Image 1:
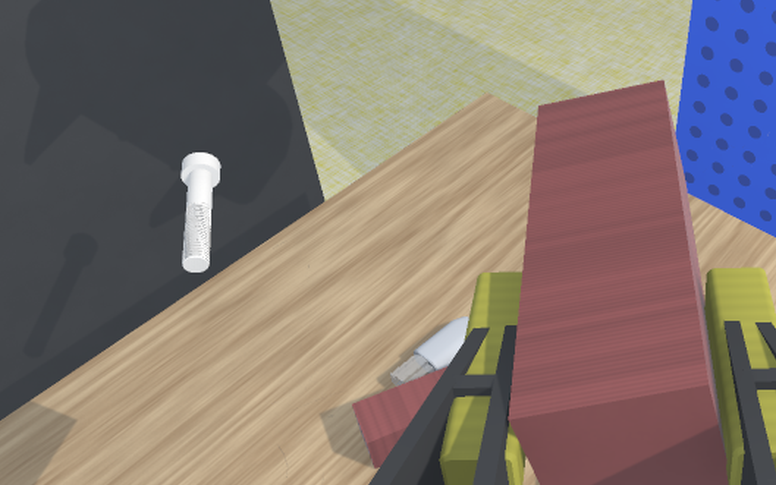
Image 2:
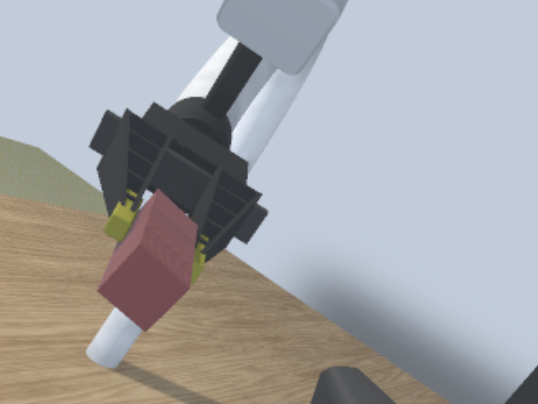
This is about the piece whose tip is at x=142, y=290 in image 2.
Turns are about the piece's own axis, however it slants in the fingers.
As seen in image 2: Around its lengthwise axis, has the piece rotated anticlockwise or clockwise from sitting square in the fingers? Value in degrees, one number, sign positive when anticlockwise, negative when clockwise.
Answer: -12
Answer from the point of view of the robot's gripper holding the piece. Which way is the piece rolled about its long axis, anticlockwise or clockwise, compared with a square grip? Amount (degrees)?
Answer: anticlockwise, 12°
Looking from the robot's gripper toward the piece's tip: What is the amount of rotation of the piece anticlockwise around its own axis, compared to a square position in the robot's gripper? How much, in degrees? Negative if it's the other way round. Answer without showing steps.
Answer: 12
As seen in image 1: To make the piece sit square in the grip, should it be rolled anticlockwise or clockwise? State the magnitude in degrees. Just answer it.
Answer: clockwise, 12°
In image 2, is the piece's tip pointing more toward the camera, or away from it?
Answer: toward
